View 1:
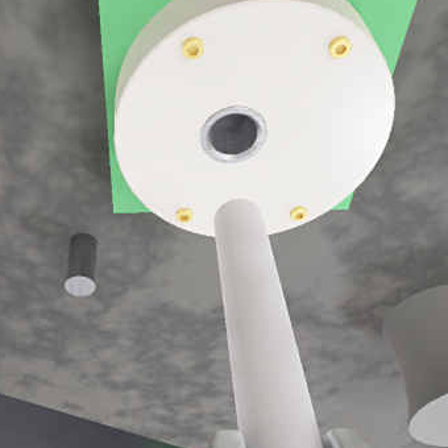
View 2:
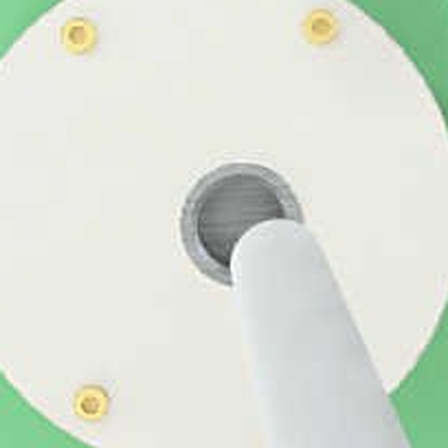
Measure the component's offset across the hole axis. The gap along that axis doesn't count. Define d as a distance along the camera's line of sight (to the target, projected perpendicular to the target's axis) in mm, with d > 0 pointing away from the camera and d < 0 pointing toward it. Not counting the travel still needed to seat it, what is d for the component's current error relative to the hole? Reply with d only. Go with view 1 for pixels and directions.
-4
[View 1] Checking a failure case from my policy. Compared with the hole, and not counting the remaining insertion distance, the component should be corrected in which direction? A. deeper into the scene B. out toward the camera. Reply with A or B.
A
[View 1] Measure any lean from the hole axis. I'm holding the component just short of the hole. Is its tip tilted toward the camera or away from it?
Away from the camera.
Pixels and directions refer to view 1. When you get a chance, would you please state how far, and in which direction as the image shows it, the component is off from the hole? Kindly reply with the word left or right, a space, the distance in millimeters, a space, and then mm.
left 3 mm
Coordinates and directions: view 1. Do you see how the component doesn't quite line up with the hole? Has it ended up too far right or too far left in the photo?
It's ended up too far left.
